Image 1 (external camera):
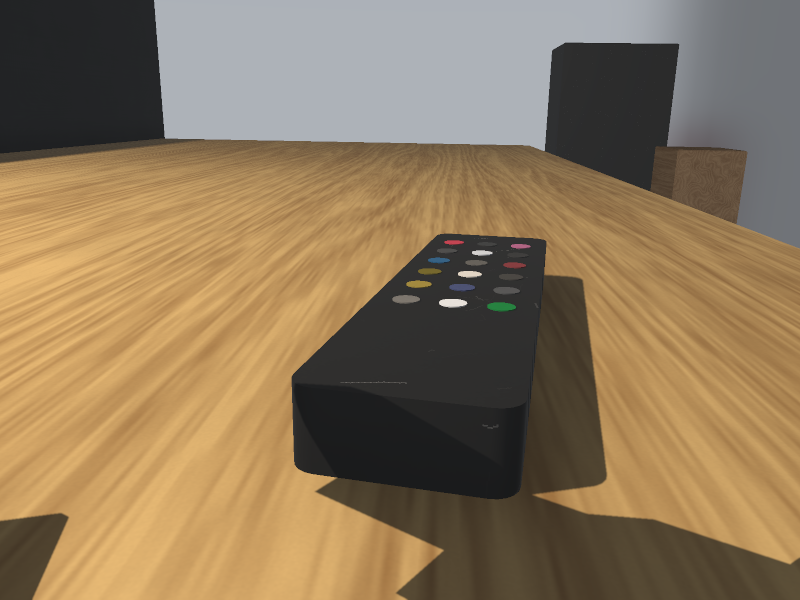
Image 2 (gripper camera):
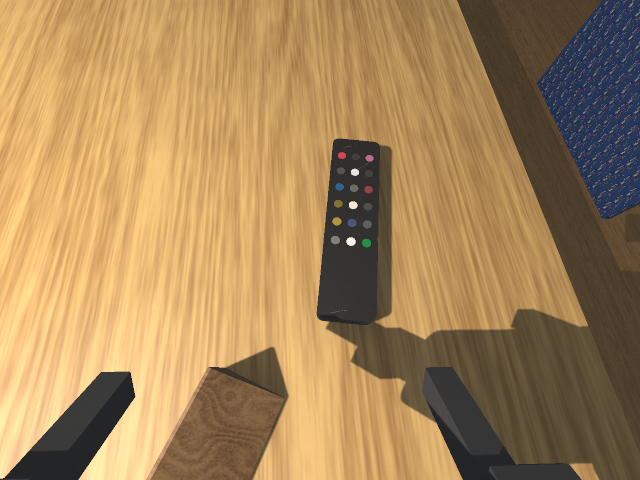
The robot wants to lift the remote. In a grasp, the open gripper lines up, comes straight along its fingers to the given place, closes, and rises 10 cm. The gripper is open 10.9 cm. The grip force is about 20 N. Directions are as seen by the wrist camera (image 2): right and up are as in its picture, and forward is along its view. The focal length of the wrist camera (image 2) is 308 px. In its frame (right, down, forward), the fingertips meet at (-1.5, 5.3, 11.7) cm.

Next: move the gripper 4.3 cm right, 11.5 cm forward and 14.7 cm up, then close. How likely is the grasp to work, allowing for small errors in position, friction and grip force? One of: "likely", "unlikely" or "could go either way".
unlikely

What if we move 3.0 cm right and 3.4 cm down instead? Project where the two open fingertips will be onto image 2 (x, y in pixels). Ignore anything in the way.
(214, 472) and (499, 465)

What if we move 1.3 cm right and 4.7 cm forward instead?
(212, 341) and (416, 338)

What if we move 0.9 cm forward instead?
(147, 372) and (415, 368)

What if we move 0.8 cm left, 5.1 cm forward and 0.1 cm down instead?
(176, 340) and (377, 338)
